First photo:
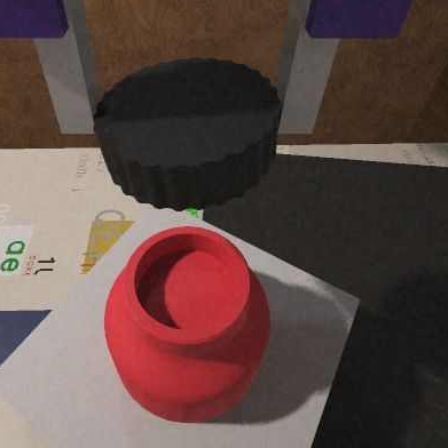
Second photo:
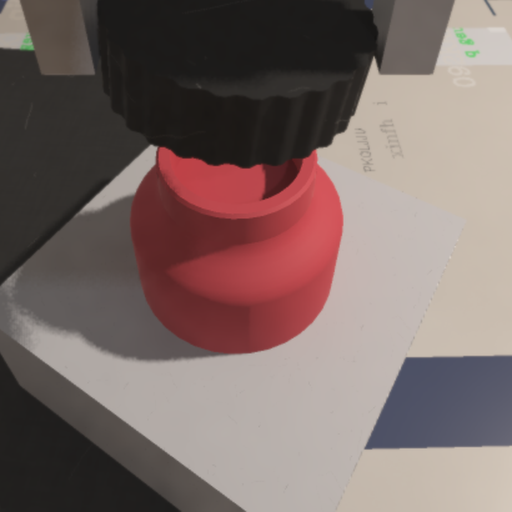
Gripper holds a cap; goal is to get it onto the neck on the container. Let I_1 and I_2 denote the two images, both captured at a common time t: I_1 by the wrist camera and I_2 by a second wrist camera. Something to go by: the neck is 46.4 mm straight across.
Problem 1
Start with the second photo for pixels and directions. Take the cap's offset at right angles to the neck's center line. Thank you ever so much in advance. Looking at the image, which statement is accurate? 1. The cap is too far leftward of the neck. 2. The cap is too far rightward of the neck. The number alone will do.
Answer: 1
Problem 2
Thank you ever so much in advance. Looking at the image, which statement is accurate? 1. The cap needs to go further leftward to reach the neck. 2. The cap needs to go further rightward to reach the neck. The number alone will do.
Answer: 2
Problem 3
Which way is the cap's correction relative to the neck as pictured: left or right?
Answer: Right
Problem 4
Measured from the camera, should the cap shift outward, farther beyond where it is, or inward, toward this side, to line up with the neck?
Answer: Outward
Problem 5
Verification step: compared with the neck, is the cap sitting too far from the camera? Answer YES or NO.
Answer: NO
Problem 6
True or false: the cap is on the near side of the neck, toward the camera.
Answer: True
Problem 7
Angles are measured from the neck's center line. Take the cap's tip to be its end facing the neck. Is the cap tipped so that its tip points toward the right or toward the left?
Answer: Its tip points toward the left.
